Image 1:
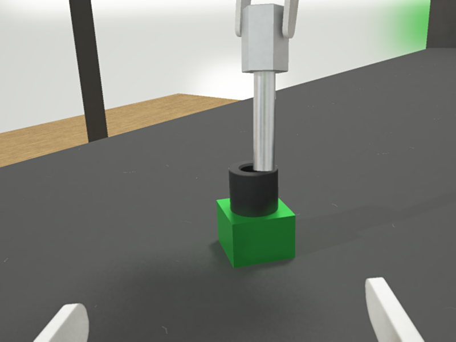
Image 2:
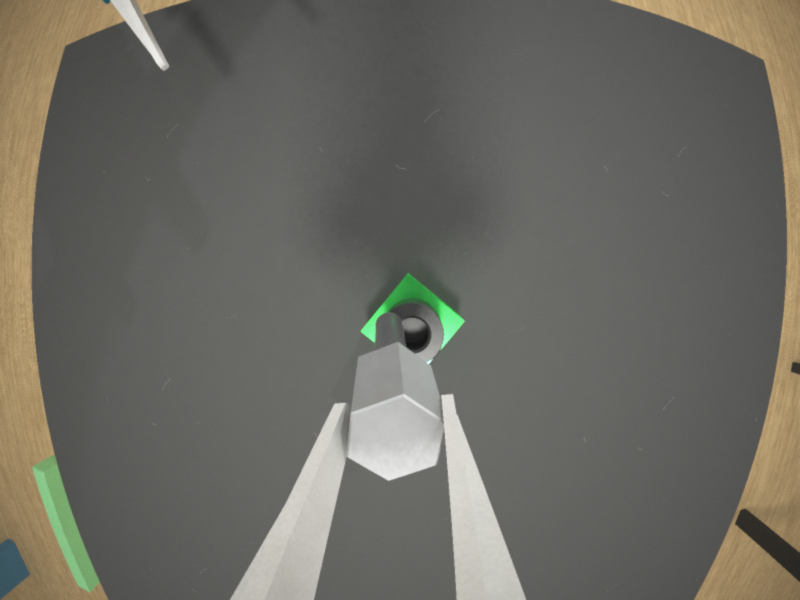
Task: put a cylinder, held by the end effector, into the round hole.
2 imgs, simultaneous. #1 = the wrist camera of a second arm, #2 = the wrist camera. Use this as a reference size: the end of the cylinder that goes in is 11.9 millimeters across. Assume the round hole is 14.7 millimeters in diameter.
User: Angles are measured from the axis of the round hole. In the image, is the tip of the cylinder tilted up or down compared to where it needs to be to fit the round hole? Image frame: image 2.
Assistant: up

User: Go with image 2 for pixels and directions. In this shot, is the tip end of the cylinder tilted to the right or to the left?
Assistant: It's tilted to the left.

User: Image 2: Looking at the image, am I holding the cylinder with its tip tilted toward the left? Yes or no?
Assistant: Yes

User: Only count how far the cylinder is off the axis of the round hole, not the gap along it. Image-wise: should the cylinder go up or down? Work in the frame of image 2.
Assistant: Down
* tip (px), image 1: (263, 169)
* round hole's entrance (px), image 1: (253, 167)
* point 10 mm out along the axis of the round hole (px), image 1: (252, 150)
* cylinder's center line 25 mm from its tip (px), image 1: (264, 123)
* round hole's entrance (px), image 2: (412, 334)
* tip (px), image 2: (388, 325)
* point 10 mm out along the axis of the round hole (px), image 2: (411, 339)
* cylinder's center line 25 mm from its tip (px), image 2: (390, 346)
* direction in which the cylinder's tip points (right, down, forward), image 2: [-0.04, -0.26, 0.97]
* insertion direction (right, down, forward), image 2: [0.04, -0.09, 1.00]
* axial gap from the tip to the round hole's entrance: 0.2 cm
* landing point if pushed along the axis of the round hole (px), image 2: (389, 324)
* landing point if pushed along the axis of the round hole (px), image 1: (263, 172)
